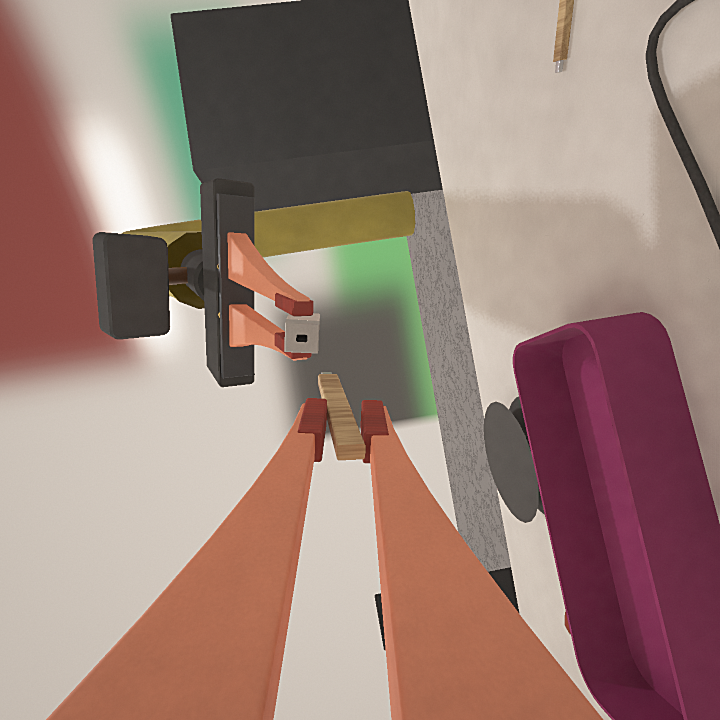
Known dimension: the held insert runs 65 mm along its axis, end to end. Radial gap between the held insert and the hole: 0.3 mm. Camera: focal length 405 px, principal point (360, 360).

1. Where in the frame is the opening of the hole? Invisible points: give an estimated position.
(301, 338)
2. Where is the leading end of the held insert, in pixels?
(326, 374)
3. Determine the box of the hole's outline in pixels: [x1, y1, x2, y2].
[296, 334, 307, 342]
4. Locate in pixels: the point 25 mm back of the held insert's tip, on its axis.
(333, 397)
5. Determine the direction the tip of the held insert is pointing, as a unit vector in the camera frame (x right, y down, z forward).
[-0.19, -0.30, 0.93]
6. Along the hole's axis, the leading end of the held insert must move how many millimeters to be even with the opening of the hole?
Unclear when looking along the axis: about 0 to 14 mm. A side view would help.
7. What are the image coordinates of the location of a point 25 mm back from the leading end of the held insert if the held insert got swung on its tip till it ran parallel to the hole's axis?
(326, 396)
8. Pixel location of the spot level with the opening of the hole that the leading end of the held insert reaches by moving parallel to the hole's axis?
(326, 371)
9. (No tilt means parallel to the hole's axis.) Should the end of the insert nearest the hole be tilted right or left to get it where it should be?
right
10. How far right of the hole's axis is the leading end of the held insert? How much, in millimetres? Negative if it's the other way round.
11.8
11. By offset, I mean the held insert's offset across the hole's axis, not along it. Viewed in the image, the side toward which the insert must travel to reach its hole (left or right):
Left
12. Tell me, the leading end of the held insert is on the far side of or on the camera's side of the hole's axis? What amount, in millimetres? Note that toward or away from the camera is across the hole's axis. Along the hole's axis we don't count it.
14.3 mm to the far side
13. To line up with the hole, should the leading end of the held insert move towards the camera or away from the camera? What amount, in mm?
14.3 mm towards
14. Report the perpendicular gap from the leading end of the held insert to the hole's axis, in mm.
18.6
